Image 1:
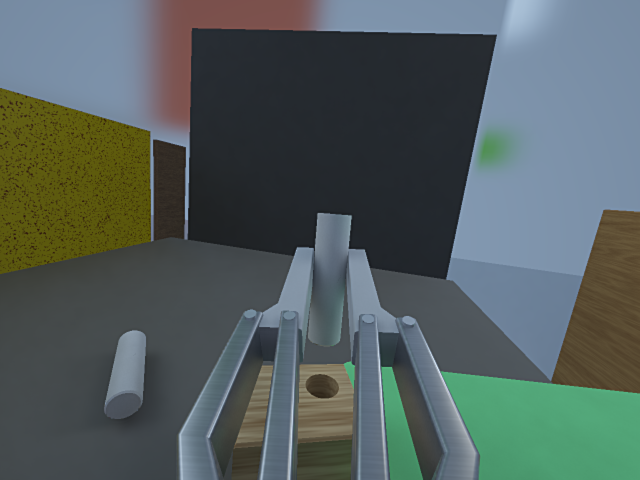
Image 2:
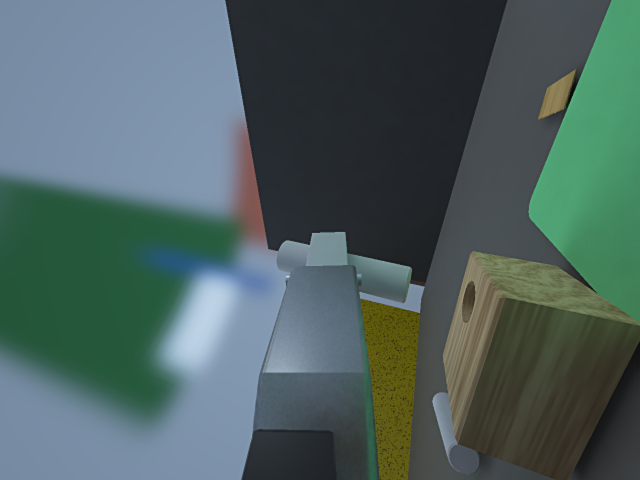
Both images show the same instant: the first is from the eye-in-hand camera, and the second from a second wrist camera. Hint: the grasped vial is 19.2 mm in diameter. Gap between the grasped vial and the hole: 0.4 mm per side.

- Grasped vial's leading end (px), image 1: x=323, y=339
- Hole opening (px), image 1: x=322, y=385
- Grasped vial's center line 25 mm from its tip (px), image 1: x=327, y=298
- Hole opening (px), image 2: x=468, y=301
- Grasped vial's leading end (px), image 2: x=408, y=285
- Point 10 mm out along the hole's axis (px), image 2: x=445, y=296
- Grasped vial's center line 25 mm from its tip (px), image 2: x=361, y=274
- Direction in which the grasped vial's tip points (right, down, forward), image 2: [0.91, 0.19, -0.37]
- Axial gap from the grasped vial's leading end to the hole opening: 26.9 mm
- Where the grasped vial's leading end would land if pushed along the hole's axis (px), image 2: x=465, y=298
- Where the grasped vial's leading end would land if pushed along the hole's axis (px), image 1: x=318, y=379

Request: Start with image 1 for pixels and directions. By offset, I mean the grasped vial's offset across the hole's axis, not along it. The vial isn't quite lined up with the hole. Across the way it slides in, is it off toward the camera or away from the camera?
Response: away

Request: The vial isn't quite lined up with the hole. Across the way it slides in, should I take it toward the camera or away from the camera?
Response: toward

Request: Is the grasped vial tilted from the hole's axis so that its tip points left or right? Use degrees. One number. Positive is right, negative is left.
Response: 2

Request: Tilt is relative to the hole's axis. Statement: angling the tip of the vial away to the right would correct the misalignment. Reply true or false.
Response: false

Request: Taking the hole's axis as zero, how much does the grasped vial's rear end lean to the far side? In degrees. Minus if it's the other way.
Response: 5

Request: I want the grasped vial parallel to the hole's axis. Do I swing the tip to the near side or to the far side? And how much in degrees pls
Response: 5° to the far side

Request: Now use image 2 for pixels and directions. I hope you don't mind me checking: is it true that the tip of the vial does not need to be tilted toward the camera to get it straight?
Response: Yes

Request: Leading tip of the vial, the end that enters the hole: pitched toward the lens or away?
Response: Toward the lens
